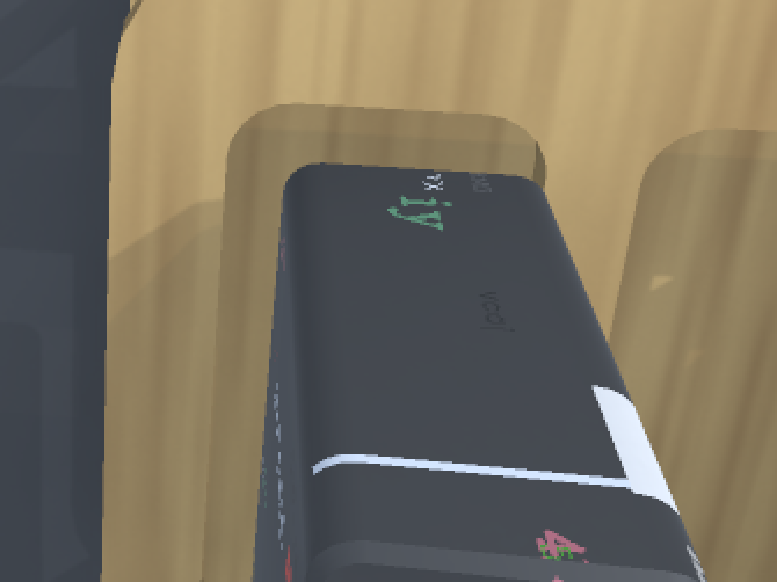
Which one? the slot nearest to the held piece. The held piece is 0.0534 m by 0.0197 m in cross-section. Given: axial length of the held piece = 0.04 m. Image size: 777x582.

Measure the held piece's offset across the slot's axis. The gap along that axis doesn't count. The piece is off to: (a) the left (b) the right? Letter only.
b
